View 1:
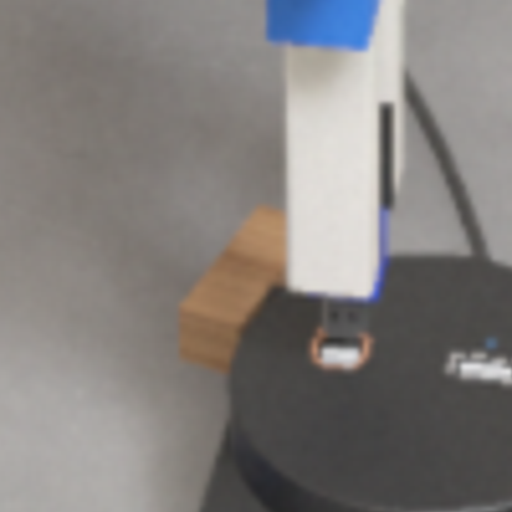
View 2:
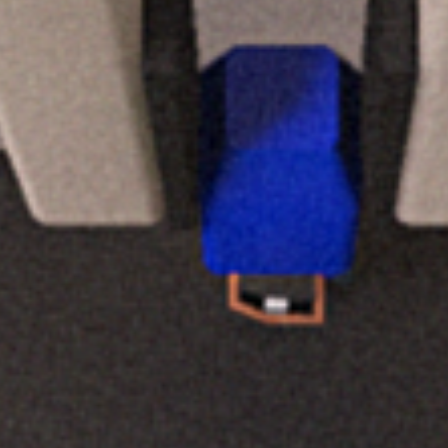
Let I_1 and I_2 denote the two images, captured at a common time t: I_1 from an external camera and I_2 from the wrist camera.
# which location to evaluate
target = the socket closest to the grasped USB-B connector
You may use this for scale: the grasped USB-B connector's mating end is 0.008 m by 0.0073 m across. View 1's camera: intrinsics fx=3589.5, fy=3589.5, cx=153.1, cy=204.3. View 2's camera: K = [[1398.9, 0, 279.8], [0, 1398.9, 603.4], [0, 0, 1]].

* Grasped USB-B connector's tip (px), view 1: [346, 327]
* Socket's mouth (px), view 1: [339, 350]
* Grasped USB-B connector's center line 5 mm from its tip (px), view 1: [345, 307]
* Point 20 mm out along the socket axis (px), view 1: [339, 268]
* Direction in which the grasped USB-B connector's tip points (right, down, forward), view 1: [0.04, 0.79, 0.61]
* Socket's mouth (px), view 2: [276, 274]
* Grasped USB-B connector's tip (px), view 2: [277, 262]
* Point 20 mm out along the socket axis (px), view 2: [276, 182]
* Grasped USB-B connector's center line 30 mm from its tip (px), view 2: [281, 96]
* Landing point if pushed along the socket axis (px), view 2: [277, 285]
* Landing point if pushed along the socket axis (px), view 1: [346, 350]
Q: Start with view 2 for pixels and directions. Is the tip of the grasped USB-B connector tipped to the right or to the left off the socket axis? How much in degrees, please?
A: Left, 0.7 deg
